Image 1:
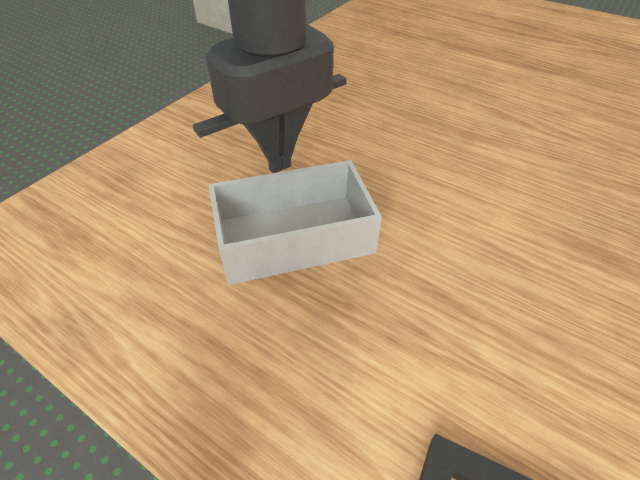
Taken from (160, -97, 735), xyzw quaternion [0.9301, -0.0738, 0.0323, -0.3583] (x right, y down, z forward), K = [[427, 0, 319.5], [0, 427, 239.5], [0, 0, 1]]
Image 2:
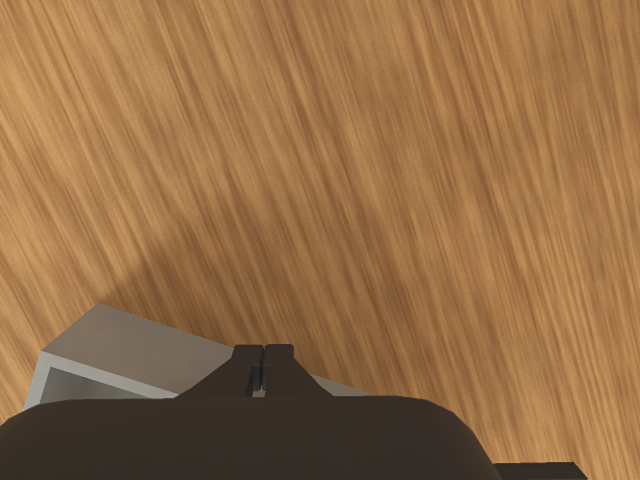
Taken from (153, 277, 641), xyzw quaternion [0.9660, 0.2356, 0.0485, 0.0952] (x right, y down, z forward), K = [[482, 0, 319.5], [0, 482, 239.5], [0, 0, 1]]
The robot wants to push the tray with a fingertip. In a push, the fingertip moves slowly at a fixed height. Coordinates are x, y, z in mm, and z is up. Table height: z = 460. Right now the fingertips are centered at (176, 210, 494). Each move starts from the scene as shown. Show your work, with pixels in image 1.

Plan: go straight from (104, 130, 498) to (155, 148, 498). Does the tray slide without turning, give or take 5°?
Center of mass: (293, 223)
Path: (194, 239) to (261, 214)
Looking along the push, its line passes 1 mm left of the center of mass.
That leaves almost no lever to turn it.
Answer: Yes

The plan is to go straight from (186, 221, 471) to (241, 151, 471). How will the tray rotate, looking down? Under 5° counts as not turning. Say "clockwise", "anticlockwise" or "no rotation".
Center of mass: (293, 223)
Path: (291, 179) to (363, 224)
Looking along the push, its line passes 44 mm left of the center of mass.
Pushing on the left turns it clockwise.
Answer: clockwise
